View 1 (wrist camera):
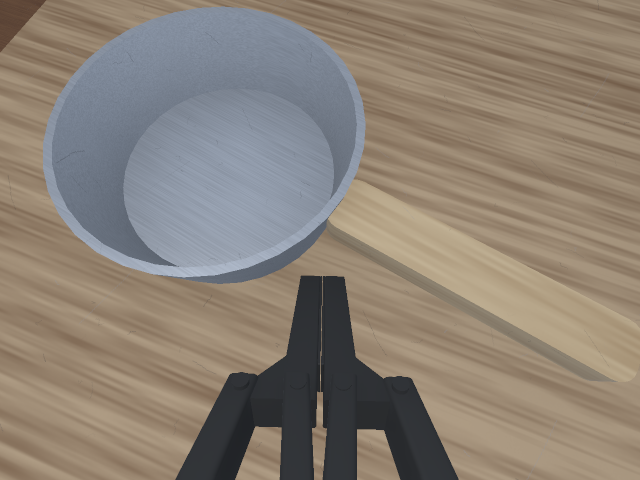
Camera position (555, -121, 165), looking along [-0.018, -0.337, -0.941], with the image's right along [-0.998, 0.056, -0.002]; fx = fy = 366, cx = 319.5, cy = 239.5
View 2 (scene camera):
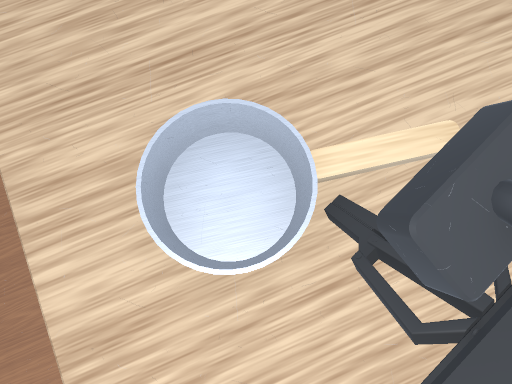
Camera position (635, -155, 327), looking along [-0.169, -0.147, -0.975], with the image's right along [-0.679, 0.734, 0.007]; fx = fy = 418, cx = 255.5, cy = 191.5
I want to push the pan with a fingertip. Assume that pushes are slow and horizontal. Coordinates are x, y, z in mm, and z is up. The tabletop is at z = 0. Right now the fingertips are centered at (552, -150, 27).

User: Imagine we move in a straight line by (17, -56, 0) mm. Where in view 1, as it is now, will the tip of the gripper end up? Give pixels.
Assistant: (276, 163)

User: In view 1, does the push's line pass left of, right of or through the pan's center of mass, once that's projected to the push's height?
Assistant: Right of it

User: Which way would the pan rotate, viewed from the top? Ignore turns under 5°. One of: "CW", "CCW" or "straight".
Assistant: CCW

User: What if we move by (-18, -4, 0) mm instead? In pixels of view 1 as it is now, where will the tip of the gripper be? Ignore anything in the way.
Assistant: (368, 277)

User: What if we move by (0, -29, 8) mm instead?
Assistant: (318, 212)

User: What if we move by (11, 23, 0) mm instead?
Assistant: (296, 353)

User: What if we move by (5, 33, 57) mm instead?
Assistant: (310, 392)

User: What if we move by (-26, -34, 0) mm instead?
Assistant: (379, 205)

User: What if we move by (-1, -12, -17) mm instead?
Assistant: (323, 269)
